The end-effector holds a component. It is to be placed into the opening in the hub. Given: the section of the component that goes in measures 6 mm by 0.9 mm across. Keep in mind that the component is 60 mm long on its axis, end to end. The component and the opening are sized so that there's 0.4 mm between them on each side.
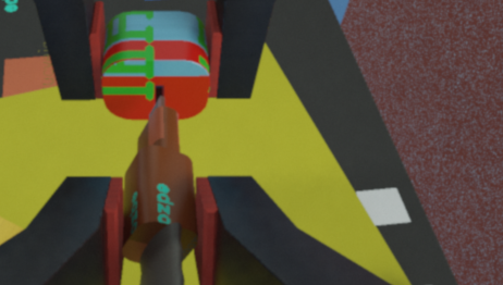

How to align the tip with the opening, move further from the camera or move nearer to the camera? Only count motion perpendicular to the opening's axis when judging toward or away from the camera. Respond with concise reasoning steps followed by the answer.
Tip at [156, 105], opening at [159, 96]
Gap along the axis ≈ 4.5 mm
Pushed straight in, it lands at [156, 90]
Its miss has a component of 6.1 px nearer to the camera
Scale that way ≈ 3.2 px/mm
Offset = 6.1 / 3.2 = 1.9 mm
Final answer: further

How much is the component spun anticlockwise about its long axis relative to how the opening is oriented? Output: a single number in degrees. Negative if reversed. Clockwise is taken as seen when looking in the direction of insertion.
-24

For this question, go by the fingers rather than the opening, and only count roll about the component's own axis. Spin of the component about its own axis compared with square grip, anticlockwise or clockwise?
clockwise

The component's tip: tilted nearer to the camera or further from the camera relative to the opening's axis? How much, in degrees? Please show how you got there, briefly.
Tip at [156, 105]
30 mm back along its center line: [159, 212]
If it were straight, that would be at [157, 225]
The difference has a component of 11.5 px nearer to the camera
At about 2.87 px/mm, that's 11.5 / 2.87 = 4.0 mm
Its rear end leans asin(4.0 / 30) = 8° that way, so its tip points further from the camera
Final answer: further, 8°

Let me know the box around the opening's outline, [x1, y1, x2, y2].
[155, 85, 163, 107]

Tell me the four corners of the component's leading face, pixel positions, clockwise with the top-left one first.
[160, 94], [164, 96], [153, 116], [149, 114]

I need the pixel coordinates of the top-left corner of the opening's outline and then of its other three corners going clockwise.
[155, 85], [163, 85], [163, 107], [155, 107]

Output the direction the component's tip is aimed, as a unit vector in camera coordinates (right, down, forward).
[-0.01, -0.74, 0.67]

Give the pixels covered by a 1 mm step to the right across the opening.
4.5
